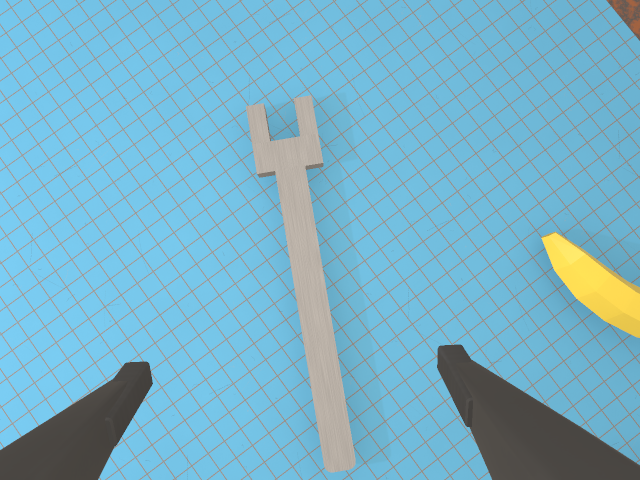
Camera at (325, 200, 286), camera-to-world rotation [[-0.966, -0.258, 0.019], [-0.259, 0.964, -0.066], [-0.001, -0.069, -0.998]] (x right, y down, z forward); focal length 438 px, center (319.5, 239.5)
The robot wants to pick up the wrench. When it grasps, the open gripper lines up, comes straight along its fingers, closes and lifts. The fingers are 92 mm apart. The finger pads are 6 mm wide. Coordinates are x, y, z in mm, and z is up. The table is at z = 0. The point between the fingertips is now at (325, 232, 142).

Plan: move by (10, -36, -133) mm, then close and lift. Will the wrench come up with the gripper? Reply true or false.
true
